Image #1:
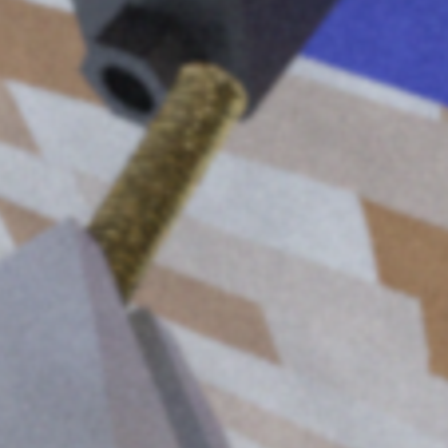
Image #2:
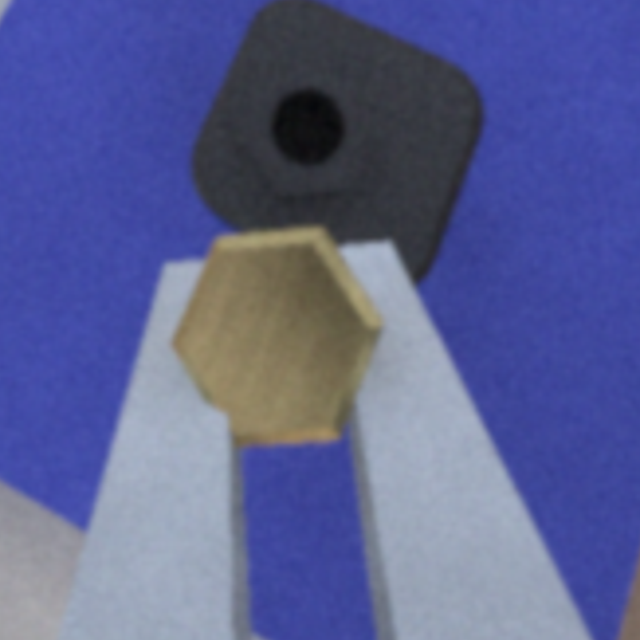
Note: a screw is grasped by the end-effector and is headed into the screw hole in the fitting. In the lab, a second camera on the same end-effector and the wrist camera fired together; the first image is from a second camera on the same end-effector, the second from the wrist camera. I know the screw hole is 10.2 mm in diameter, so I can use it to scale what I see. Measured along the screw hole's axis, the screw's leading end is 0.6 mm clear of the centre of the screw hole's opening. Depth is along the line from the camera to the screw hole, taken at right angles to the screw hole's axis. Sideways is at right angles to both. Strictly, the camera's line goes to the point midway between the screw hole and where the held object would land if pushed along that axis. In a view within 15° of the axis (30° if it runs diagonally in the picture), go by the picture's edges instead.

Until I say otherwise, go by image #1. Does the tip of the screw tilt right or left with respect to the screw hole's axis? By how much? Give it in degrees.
6° left
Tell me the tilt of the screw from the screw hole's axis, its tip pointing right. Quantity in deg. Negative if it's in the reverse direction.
-6
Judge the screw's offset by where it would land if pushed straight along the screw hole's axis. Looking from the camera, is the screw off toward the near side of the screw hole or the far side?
Near side
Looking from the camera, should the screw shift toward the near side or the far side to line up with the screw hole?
Far side
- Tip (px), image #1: [215, 87]
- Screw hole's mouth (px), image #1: [127, 89]
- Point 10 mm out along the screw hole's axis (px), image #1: [88, 135]
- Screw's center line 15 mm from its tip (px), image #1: [164, 171]
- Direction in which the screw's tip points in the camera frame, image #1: [0.47, -0.73, 0.49]
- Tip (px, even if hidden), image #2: [318, 290]
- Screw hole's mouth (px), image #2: [307, 126]
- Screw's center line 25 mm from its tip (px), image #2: [303, 305]
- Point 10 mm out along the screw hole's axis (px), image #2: [309, 117]
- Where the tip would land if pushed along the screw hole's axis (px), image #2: [318, 290]
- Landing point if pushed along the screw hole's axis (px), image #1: [217, 84]
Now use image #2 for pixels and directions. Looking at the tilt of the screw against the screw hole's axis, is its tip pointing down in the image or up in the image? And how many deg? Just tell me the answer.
3° up
